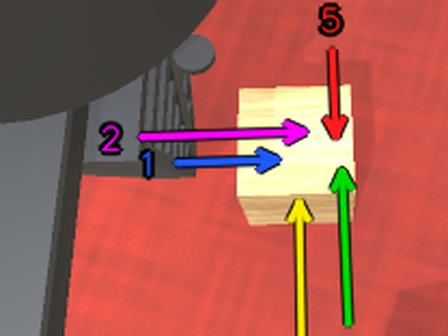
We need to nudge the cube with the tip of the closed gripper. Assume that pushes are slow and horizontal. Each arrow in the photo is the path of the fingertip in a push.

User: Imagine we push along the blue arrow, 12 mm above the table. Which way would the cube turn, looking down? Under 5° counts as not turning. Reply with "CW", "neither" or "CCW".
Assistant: neither
